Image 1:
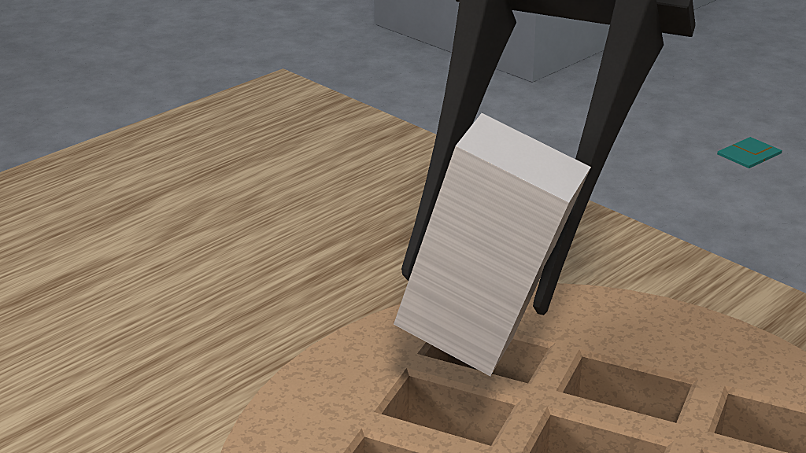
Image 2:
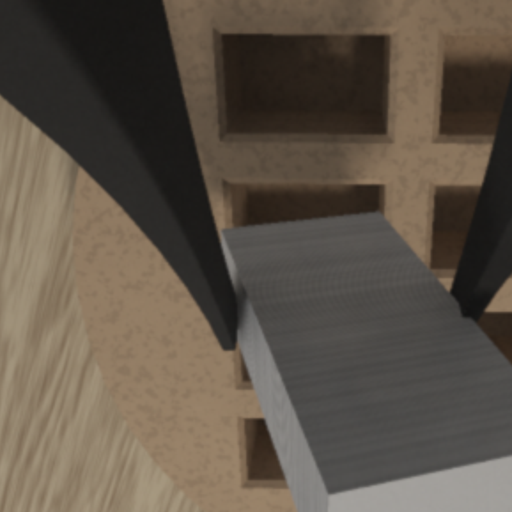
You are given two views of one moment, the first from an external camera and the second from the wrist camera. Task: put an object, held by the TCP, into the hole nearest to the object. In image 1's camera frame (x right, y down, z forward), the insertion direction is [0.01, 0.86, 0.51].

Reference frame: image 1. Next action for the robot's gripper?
Swing the object's back end 14° left and 13° away from the camera, pivoting on its tip. Shift the object 3.1 mm toward the camera. Then push it straight in.
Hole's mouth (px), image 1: (448, 405)
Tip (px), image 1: (453, 332)
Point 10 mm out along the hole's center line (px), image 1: (448, 384)
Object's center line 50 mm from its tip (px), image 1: (490, 239)
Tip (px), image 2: (302, 259)
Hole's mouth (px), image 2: (308, 229)
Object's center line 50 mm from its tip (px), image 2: (368, 374)
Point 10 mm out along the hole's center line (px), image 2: (306, 241)
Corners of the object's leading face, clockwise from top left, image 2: (220, 229), (379, 211), (375, 285), (225, 306)
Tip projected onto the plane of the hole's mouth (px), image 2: (308, 218)
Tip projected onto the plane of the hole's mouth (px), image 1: (452, 400)
